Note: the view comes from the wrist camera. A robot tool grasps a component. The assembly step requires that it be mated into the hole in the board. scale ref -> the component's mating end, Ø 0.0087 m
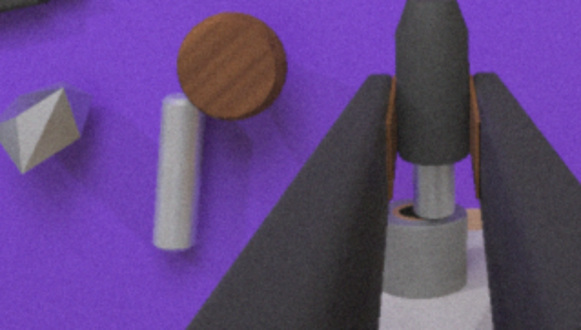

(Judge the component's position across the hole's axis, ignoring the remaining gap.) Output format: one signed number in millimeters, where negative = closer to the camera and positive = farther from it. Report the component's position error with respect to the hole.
-3.9
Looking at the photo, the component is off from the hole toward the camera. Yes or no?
Yes
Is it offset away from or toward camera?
Toward
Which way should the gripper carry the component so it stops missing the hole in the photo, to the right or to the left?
It should carry it to the left.
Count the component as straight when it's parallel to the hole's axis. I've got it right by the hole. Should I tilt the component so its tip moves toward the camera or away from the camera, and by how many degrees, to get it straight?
Tip toward the camera, 8°
